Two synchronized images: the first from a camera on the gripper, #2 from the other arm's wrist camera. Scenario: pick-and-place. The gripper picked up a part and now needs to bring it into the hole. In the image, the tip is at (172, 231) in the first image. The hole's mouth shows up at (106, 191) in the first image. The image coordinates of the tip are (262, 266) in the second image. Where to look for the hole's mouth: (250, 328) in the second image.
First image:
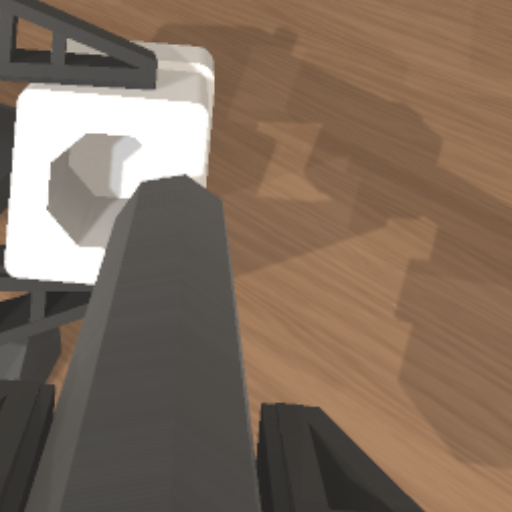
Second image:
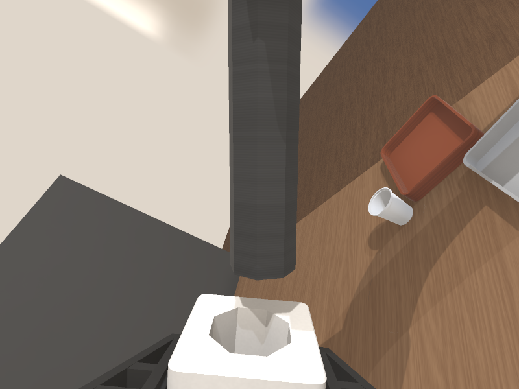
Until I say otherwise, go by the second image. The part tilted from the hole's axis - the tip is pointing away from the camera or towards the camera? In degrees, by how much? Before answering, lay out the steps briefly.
Tip at (262, 266)
50 mm back along its center line: (263, 88)
If it were straight, that would be at (278, 89)
The difference has a component of 0.0 px towards the camera
At about 0.65 px/mm, that's 0.0 / 0.65 = 0.0 mm
Its back end leans asin(0.0 / 50) = 0° that way
Final answer: 0 deg
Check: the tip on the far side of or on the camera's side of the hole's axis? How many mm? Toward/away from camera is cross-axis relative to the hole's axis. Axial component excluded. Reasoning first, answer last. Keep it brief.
The second image: tip at (262, 266), hole at (250, 328)
The first image: tip at (172, 231), hole at (106, 191)
Let g be the gap along the axis, d the offset away from the second image's camera, and s the offset to the right in the second image
s ≈ 1.7 mm
In the second image it looks 16.9 mm out along the axis: 0.85 g + 0.53 d - 0.01 s = 16.9
In the first image it looks 12.4 mm across the axis (right is positive): 0.98 d + 0.21 s = 12.4
Solving: g = 12.2 mm, d = 12.3 mm
Final answer: 12.3 mm to the far side
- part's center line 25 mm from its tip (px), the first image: (168, 279)
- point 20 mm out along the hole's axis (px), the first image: (93, 230)
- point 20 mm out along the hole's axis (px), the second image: (257, 255)
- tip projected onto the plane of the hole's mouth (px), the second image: (258, 305)
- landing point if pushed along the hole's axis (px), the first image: (174, 207)
